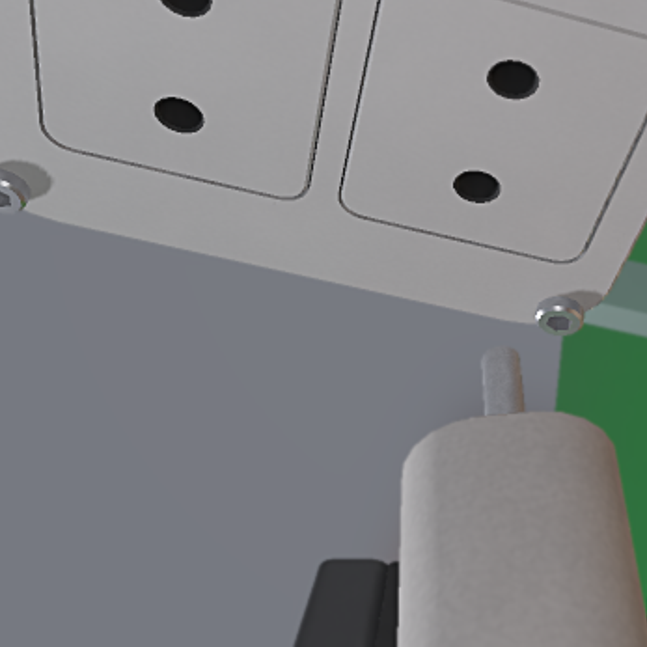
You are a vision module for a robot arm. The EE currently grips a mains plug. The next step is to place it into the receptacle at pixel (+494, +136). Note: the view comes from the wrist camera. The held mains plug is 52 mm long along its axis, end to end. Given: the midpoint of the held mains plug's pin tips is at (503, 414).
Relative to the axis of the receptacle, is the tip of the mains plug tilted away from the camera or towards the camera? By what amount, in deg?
13° away

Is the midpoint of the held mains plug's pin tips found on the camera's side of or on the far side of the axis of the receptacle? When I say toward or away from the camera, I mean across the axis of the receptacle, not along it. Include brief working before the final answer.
Tip at (503, 414), receptacle at (494, 136)
Gap along the axis ≈ 22.9 mm
Pushed straight in, it lands at (522, 266)
Its miss has a component of 124.9 px away from the camera
Scale that way ≈ 5.19 px/mm
Offset = 124.9 / 5.19 = 24.1 mm
So: far side

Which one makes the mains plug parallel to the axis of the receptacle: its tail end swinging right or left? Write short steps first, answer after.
Tip at (503, 414)
20 mm back along its center line: (515, 555)
If it were straight, that would be at (483, 576)
The difference has a component of 27.0 px right
At about 9.34 px/mm, that's 27.0 / 9.34 = 2.9 mm
Its tail end leans asin(2.9 / 20) = 8° that way, so its tip points left
So: left

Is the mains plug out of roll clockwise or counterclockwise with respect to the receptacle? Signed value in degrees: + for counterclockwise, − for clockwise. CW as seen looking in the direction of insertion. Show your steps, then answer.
Across its tip, its midline runs from (486, 416) to (521, 412)
Matched to the receptacle, that would run from (487, 412) to (520, 416)
So it's rolled about 16° counterclockwise
So: 16

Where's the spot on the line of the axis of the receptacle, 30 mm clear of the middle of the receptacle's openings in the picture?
(460, 343)

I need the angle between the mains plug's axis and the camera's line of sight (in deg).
47
